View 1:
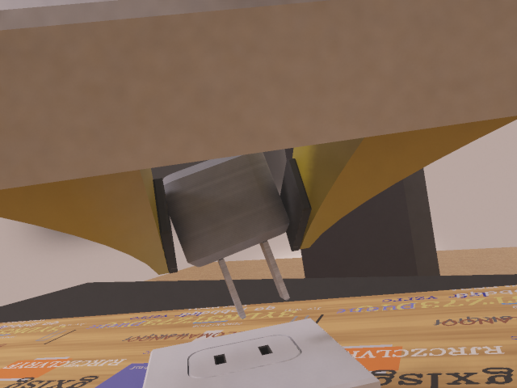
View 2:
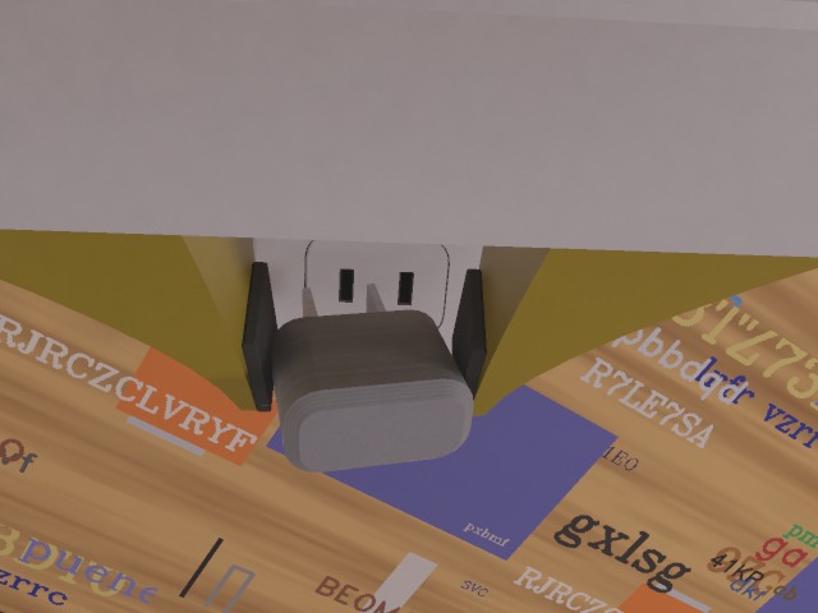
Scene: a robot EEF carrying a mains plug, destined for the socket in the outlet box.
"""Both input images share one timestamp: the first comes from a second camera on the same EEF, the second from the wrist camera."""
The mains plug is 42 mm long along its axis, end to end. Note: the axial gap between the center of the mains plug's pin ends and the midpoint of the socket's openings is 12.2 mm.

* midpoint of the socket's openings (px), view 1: [242, 354]
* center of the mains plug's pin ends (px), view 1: [264, 307]
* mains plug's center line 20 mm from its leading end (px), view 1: [237, 239]
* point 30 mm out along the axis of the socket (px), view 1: [225, 247]
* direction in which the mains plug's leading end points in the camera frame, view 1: [0.36, 0.93, -0.03]
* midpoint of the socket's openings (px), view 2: [376, 287]
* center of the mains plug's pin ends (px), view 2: [338, 298]
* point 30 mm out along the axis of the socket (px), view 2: [375, 357]
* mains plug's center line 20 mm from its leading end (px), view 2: [356, 354]
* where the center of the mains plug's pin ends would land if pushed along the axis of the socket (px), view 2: [340, 273]
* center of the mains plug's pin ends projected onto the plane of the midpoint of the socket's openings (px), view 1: [271, 351]
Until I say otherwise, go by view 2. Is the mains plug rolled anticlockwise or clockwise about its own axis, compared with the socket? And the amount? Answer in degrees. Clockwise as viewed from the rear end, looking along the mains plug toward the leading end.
1 degree anticlockwise
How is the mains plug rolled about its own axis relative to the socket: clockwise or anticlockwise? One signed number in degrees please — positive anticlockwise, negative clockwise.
1
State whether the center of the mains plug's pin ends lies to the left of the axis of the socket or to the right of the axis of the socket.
left
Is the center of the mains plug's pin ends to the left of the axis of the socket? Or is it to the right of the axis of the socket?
left
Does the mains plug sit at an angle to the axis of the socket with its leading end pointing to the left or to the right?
left
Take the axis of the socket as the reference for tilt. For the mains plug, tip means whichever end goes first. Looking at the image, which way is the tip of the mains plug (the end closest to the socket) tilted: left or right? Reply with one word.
left
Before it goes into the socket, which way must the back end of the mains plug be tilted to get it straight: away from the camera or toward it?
The back end must be tilted 3° toward the camera.
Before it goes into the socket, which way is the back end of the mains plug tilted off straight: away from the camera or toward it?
The back end is tilted 3° away from the camera.
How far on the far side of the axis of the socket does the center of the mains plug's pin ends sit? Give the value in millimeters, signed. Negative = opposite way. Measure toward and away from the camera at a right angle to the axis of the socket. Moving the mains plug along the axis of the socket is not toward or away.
-2.7
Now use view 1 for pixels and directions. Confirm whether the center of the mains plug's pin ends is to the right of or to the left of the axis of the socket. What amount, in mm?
7.8 mm right
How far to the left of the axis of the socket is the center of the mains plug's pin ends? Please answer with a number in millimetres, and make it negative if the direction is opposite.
-7.8
